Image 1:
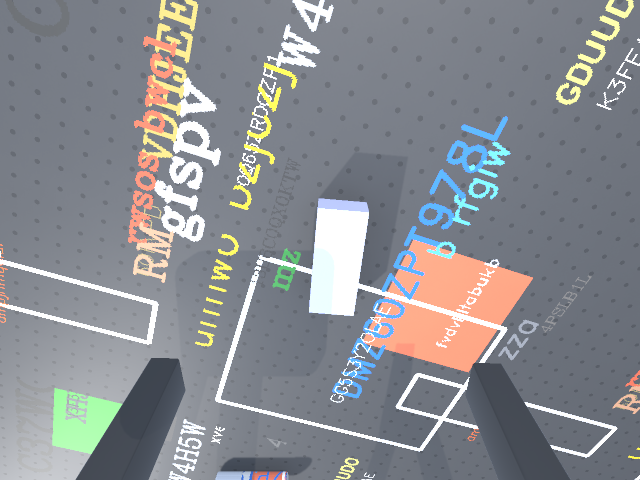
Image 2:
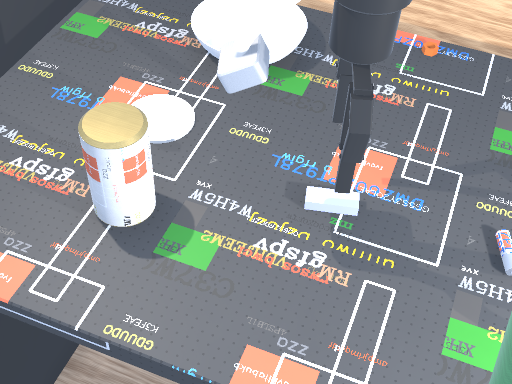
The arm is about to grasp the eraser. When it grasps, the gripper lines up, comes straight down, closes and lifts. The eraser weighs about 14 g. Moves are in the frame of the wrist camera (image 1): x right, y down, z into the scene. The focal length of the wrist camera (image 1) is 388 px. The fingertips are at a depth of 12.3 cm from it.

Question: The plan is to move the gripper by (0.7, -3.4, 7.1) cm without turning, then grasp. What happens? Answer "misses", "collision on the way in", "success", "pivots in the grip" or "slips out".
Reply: success
